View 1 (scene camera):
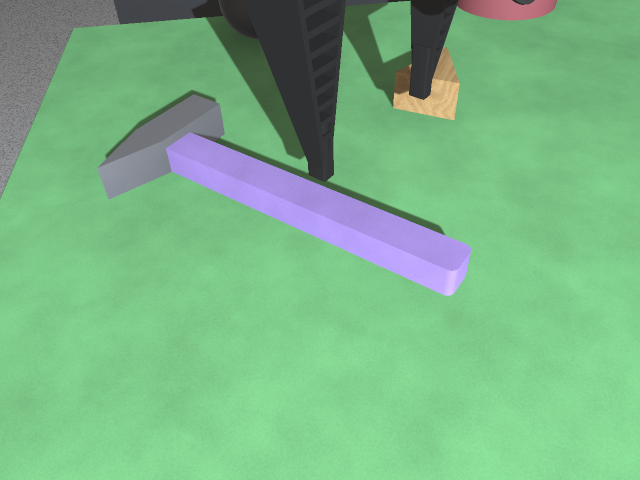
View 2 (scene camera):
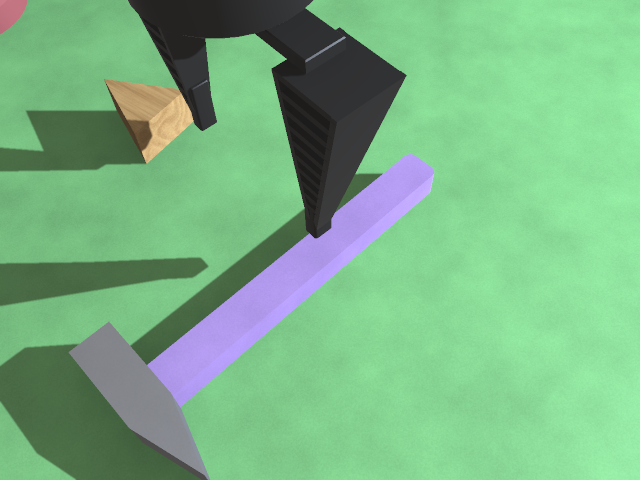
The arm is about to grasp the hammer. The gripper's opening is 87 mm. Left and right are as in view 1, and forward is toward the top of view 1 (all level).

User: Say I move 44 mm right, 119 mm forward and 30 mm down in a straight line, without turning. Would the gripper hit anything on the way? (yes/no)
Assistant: yes
